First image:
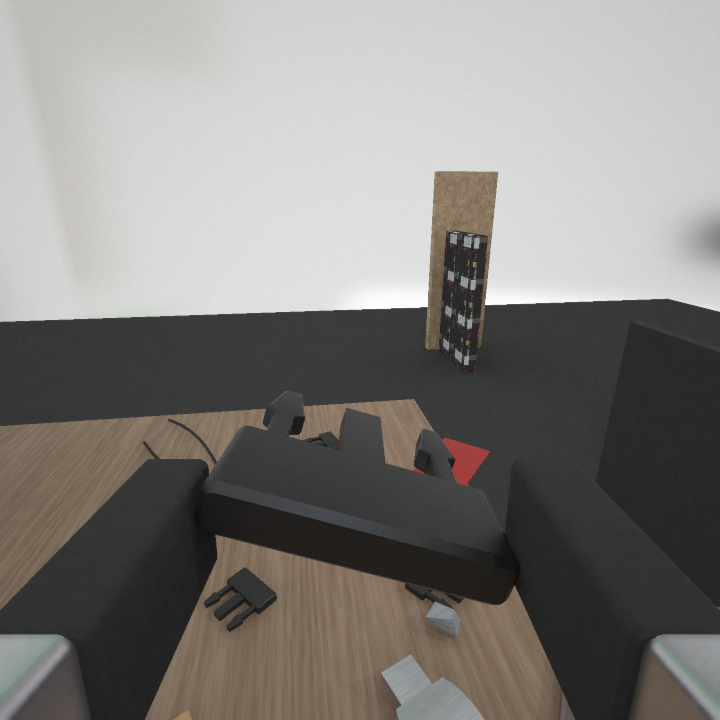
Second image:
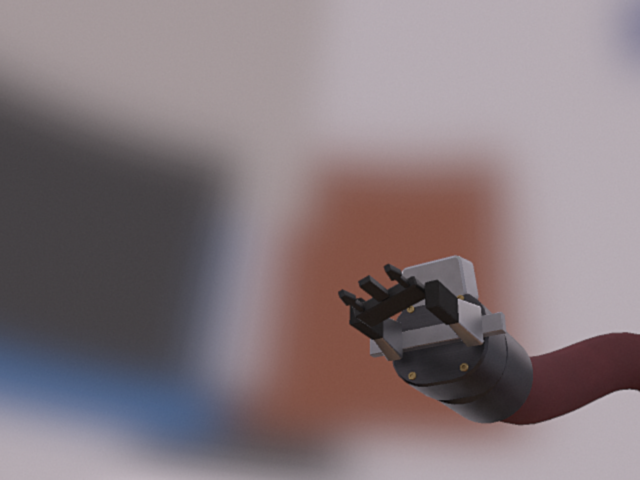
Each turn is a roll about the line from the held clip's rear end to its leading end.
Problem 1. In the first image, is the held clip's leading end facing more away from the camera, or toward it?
away

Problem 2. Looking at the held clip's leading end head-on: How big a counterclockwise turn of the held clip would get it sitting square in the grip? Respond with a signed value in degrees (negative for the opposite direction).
-17

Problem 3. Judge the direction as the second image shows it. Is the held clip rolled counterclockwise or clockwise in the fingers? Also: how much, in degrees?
17° counterclockwise

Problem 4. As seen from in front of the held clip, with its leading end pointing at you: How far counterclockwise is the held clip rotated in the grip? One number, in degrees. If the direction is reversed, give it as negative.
17

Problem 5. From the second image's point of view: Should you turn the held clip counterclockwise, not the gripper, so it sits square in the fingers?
no
